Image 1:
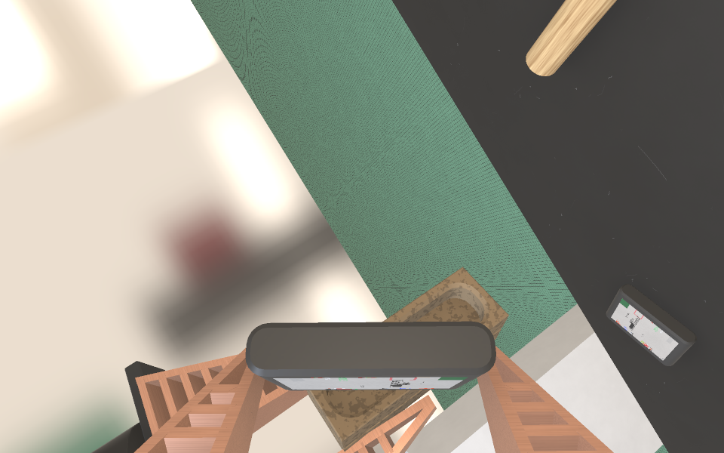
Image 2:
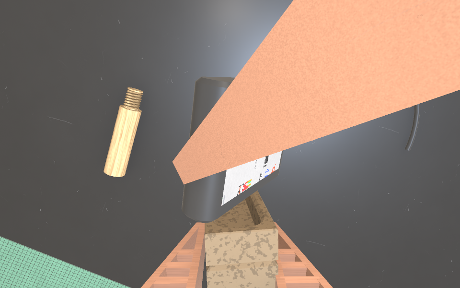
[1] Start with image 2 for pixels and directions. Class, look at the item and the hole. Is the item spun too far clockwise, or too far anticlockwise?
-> clockwise
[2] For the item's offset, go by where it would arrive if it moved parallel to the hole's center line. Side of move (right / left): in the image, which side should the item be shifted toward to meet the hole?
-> Left
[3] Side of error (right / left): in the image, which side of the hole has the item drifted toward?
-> Right
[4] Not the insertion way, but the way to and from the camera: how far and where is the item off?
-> 15.9 mm too close to the camera
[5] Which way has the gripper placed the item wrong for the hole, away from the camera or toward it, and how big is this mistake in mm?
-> Toward the camera, 15.9 mm.
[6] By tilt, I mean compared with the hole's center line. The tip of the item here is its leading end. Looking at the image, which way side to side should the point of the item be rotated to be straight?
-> Right
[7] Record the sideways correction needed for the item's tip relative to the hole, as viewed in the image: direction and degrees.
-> Right, 9.8°
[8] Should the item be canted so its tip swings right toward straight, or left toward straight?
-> Right
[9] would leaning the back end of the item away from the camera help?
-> yes
